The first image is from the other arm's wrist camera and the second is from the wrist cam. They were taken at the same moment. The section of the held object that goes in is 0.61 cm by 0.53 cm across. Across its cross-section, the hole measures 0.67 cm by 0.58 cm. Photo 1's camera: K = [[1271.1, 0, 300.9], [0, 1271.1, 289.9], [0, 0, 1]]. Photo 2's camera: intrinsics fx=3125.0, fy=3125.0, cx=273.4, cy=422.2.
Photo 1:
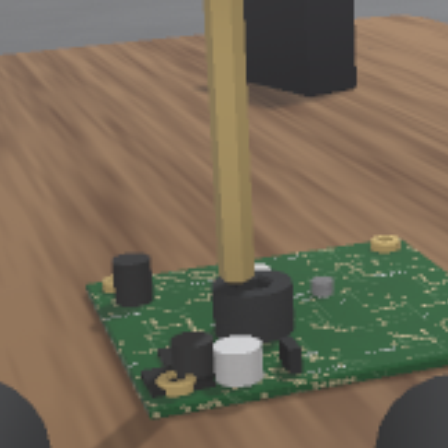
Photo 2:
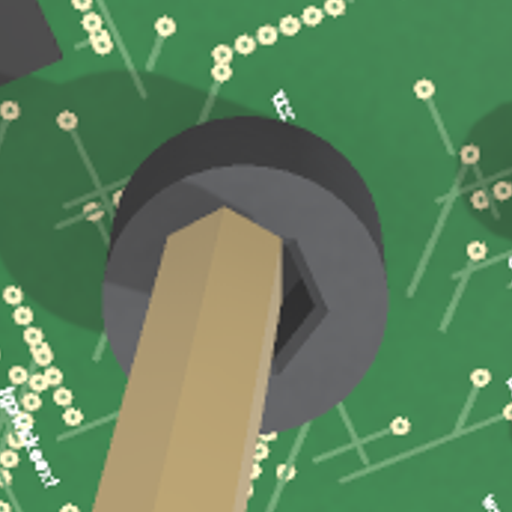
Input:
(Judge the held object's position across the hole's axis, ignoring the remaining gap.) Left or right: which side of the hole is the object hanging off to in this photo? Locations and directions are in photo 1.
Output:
left

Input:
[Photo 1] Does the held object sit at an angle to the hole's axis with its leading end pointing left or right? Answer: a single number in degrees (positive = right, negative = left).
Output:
-1

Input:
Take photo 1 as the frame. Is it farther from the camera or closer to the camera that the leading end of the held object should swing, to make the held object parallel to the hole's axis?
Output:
closer

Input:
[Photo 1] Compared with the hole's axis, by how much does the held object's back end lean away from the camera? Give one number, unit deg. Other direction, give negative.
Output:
-4

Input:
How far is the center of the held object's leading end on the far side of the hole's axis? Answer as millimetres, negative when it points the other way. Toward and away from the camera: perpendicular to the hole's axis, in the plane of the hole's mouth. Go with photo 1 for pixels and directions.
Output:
-0.5

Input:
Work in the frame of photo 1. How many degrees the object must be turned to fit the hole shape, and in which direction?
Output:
24° counterclockwise

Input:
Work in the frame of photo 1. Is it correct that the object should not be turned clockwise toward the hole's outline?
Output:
Yes

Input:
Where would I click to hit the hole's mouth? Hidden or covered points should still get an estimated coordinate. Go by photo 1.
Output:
x=251, y=282

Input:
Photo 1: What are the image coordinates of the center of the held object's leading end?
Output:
x=236, y=277

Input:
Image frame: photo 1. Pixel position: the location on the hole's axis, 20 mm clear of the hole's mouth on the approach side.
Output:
x=244, y=166

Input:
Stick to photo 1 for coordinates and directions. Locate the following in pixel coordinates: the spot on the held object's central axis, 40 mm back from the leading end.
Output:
x=225, y=39

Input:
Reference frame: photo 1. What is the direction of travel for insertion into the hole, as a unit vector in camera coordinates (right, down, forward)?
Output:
[0.05, 0.94, 0.34]

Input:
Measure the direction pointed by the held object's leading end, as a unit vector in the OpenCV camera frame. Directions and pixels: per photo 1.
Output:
[0.02, 0.91, 0.41]

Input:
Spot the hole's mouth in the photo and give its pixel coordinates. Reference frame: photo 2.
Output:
x=245, y=303

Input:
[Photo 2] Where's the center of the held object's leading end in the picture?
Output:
x=225, y=265

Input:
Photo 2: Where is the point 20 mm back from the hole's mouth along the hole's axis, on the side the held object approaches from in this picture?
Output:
x=241, y=461

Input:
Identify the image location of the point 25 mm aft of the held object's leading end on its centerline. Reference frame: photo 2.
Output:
x=177, y=484

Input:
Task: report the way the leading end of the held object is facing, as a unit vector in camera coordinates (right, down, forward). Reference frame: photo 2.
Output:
[0.06, -0.39, 0.92]

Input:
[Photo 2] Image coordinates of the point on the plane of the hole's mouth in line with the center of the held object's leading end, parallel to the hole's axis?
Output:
x=226, y=256

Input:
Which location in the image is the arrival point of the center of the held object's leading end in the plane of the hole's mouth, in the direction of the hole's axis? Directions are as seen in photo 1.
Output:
x=237, y=284
